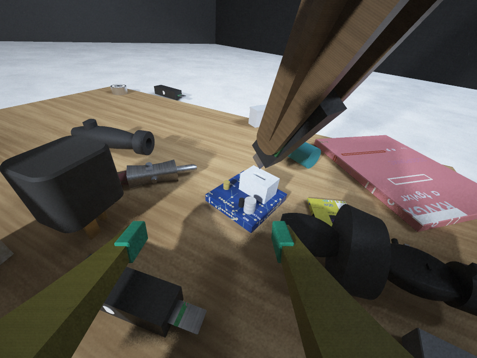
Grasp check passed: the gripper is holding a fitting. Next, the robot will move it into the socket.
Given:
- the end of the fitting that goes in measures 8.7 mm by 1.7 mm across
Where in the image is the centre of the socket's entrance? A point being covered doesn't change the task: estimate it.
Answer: (260, 175)

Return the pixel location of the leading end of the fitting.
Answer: (257, 162)

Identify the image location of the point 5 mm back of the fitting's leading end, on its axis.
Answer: (260, 159)

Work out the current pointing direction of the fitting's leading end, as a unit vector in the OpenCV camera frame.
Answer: [-0.33, 0.34, 0.88]

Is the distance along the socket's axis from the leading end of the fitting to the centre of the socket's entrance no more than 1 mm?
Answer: No

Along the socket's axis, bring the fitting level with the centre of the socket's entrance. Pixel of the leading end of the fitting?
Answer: (254, 180)

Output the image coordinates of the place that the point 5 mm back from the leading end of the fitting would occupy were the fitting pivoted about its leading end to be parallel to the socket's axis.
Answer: (258, 155)

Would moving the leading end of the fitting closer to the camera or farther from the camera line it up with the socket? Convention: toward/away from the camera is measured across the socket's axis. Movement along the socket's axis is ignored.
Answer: Farther

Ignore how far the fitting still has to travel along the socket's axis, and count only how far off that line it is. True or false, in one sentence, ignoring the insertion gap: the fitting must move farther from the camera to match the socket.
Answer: True, it must move farther from the camera.

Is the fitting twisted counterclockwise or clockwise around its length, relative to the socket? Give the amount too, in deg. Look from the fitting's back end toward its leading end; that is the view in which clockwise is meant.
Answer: Unclear from this view: probably between 26.0 degrees clockwise and 5.0 degrees counterclockwise. I'd look again from closer, or from another side.

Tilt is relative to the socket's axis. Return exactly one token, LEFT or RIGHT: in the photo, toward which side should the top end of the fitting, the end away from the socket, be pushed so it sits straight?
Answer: LEFT

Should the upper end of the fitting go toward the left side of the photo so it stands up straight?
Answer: Yes

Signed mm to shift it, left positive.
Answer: -3.3 mm

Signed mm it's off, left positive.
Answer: 3.3 mm

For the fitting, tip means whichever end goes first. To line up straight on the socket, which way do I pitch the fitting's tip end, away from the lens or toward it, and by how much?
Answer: Toward the lens, 28.0°

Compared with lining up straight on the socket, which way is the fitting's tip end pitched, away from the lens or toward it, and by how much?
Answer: Away from the lens, 28.0°
